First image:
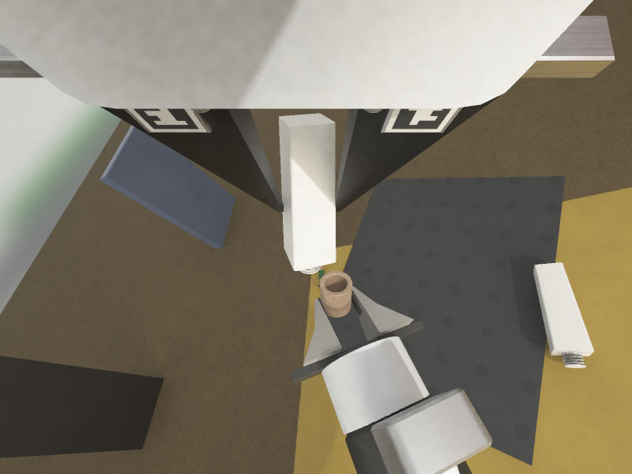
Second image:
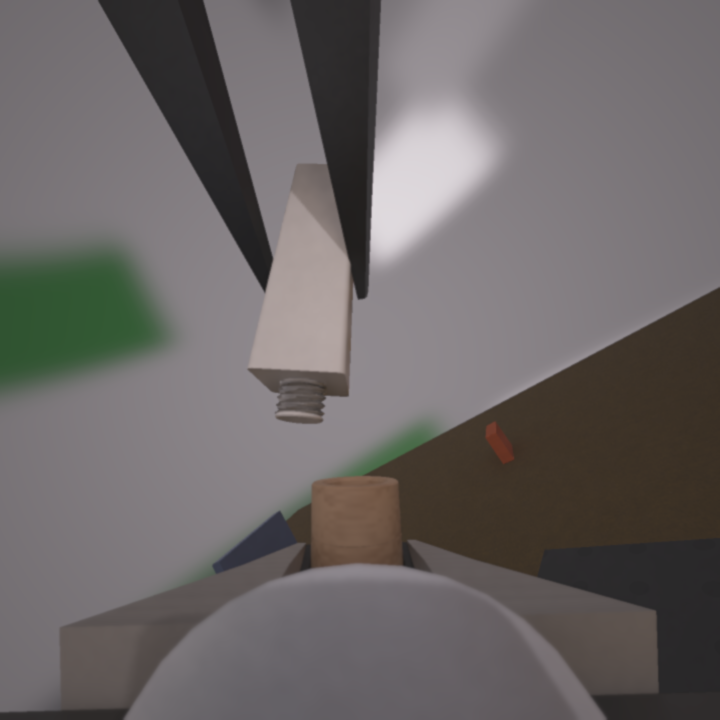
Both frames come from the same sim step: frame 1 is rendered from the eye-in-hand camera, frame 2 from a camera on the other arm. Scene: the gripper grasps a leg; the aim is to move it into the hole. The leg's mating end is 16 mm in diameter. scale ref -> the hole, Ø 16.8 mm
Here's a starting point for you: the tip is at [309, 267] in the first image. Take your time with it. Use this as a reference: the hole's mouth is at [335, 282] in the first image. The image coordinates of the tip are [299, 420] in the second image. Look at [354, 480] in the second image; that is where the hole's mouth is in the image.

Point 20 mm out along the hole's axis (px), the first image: [335, 264]
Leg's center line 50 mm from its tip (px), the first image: [308, 204]
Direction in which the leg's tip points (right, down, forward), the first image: [0.00, 0.82, 0.57]
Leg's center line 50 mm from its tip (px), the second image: [316, 286]
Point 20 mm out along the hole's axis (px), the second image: [353, 409]
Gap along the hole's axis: 17.7 mm
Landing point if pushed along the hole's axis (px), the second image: [298, 479]
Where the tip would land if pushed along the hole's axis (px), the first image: [311, 283]
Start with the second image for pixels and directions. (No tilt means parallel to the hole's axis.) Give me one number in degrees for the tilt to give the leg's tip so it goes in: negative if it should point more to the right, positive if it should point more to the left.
-6°
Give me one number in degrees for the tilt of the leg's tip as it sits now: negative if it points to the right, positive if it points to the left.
+6°
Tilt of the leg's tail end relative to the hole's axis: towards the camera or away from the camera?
Away
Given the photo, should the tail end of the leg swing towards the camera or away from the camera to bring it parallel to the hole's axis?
Towards
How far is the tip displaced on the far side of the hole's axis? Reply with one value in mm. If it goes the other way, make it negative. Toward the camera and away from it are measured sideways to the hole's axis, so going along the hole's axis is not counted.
8.2
